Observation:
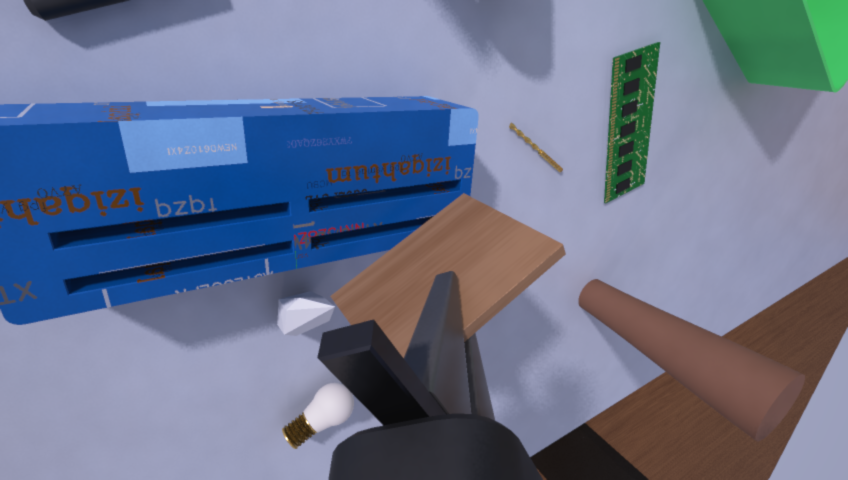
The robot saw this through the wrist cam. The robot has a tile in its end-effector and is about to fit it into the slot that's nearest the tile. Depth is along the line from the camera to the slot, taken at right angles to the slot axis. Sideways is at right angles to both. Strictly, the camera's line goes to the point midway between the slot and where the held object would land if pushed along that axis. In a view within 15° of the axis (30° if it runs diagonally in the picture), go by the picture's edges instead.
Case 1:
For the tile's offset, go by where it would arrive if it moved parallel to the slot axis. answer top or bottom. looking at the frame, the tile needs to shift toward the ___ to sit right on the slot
top
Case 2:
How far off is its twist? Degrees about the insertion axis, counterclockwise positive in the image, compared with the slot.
+30
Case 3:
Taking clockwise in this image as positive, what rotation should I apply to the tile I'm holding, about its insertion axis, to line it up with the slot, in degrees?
+30°
